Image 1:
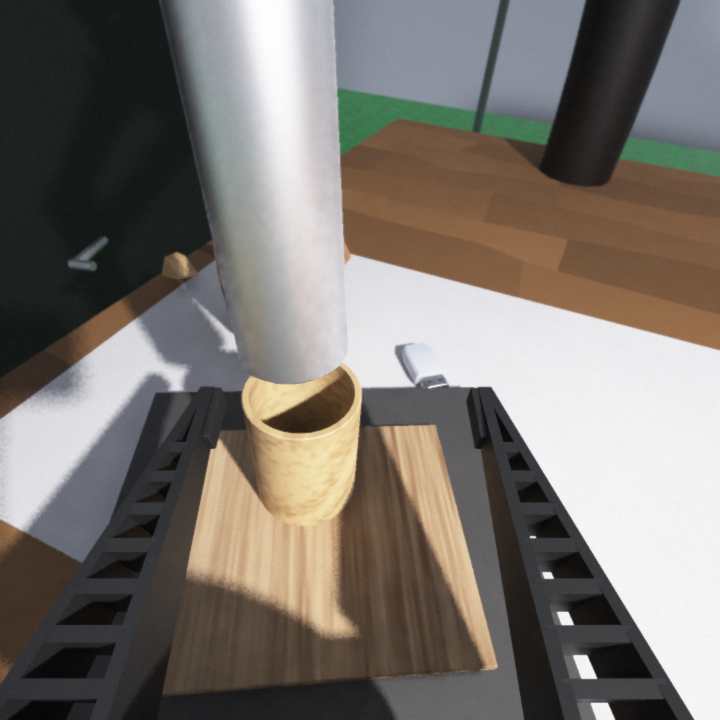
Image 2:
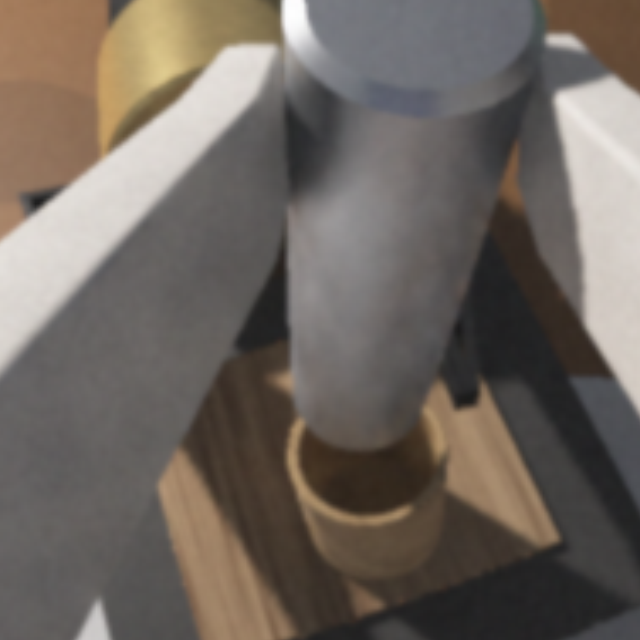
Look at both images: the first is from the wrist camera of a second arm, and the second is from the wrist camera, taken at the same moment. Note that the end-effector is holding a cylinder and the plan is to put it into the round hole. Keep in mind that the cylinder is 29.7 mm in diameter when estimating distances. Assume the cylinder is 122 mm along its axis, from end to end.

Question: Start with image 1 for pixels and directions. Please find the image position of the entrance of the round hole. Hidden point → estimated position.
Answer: [302, 391]
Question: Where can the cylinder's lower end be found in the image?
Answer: [294, 355]
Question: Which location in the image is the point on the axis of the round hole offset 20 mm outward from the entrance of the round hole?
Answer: [300, 344]
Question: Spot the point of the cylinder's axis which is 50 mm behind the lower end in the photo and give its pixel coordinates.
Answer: [269, 161]
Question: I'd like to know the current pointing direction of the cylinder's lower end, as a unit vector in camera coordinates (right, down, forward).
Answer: [0.02, 0.81, 0.58]
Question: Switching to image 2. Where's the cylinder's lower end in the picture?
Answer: [359, 389]
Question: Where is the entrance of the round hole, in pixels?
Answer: [367, 450]
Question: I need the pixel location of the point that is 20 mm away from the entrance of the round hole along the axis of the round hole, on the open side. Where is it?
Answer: [363, 417]
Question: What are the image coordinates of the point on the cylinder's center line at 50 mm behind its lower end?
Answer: [374, 291]
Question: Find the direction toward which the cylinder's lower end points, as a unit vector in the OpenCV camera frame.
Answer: [-0.07, 0.60, 0.80]
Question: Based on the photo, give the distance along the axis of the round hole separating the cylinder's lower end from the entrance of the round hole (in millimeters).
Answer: 21.2 mm
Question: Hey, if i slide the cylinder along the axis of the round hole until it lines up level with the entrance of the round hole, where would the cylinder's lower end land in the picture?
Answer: [364, 427]
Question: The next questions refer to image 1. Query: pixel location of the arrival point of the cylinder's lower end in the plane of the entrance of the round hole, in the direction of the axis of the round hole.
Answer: [298, 405]
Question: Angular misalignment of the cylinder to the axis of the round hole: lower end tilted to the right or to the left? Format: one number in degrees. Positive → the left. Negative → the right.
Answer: -3.3
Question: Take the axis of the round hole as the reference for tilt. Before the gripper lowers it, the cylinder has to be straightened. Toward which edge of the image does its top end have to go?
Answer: Right
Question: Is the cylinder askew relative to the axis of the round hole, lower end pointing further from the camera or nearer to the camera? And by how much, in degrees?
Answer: nearer, 7.7 degrees
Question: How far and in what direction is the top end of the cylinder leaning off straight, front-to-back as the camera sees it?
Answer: 7.7° away from the camera
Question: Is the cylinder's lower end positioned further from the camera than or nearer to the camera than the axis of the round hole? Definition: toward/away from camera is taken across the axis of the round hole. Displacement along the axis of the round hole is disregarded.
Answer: nearer
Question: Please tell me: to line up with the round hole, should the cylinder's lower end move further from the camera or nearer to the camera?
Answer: further
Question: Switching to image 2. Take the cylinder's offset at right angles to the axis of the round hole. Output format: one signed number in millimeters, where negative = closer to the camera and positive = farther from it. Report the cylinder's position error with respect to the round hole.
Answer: 6.3
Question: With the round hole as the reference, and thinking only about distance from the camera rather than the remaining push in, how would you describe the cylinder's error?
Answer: Further from the camera than the target
